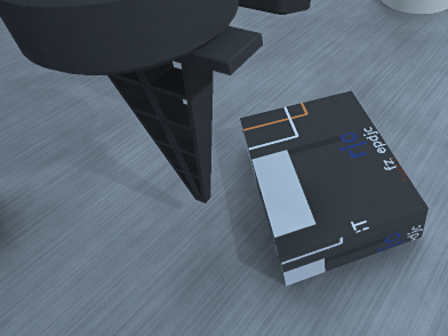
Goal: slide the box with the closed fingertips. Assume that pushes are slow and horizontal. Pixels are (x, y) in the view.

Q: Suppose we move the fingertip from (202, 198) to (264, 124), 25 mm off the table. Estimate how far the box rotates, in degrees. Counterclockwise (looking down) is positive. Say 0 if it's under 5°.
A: -16
